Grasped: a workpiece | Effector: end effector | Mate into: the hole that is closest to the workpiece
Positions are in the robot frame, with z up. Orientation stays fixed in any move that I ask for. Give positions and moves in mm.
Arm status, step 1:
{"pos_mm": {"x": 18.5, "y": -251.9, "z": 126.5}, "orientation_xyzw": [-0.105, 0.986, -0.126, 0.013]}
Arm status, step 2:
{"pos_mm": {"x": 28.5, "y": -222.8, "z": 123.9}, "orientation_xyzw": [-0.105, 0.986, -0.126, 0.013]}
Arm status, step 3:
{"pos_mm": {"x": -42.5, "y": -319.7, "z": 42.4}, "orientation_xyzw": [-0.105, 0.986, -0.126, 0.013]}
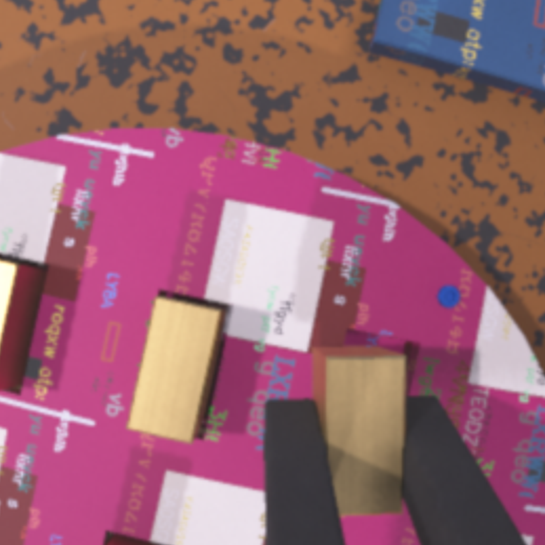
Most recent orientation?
[-0.105, 0.986, -0.126, 0.013]
